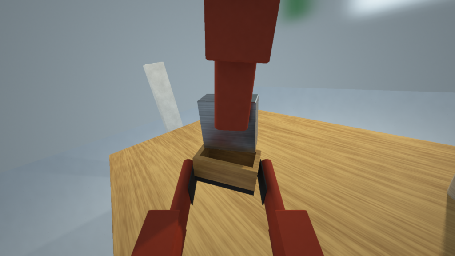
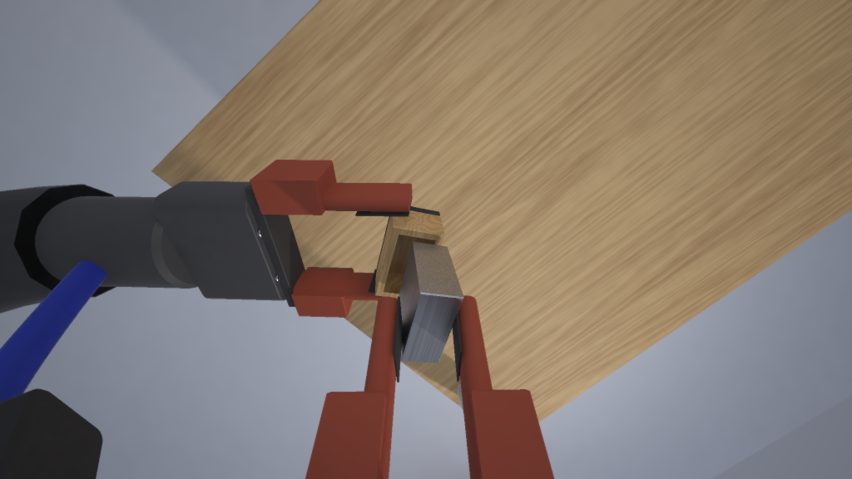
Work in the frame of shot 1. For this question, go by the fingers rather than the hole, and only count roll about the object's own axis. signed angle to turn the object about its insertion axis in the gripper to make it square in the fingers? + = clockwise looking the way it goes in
-14°
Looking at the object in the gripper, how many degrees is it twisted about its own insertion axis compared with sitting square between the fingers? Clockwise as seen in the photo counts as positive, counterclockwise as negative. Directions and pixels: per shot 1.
14°
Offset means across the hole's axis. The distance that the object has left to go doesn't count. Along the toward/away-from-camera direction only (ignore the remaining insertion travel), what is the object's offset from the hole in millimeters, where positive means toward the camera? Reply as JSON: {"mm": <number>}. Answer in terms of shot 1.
{"mm": -7}
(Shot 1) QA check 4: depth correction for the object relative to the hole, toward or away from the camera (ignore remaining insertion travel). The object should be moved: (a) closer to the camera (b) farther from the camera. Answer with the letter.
a
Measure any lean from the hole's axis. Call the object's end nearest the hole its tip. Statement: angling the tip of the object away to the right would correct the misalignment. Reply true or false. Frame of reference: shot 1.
false
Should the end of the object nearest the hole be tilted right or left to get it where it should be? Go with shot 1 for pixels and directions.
left
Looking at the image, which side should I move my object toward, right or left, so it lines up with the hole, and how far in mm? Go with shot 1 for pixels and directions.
Left, 2 mm
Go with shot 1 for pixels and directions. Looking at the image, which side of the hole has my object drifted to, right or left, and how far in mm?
Right, 2 mm
